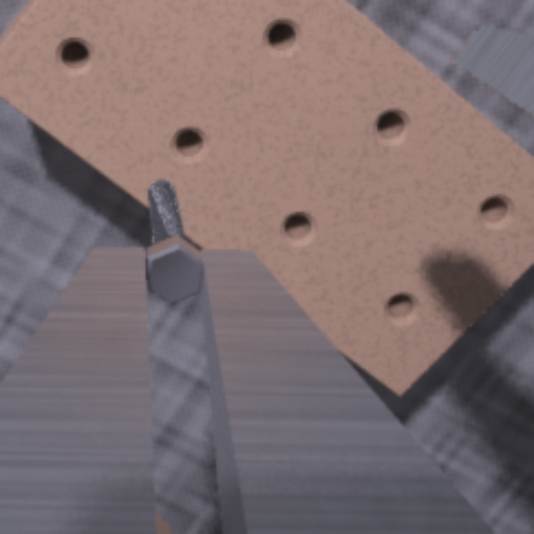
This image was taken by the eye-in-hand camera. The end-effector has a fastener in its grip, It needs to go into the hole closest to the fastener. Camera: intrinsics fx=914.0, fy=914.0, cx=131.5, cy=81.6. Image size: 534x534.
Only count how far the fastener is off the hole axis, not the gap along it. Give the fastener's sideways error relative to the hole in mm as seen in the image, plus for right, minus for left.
-7 mm
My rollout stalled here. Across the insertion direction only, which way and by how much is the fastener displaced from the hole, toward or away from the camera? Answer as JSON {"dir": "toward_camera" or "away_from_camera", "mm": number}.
{"dir": "toward_camera", "mm": 2}
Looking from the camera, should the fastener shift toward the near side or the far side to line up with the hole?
Far side
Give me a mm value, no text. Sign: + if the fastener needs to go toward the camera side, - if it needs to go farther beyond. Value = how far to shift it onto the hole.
-2
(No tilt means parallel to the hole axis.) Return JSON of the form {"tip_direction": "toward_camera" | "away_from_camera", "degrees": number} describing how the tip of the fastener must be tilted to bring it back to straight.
{"tip_direction": "toward_camera", "degrees": 4}
